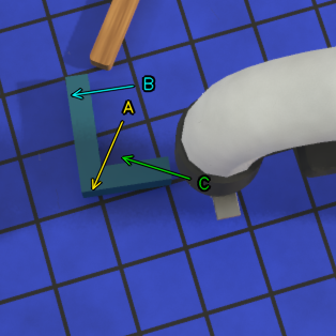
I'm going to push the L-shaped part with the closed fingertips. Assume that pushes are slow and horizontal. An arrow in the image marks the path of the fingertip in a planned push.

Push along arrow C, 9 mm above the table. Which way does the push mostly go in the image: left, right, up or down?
left

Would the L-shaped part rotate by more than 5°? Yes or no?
No
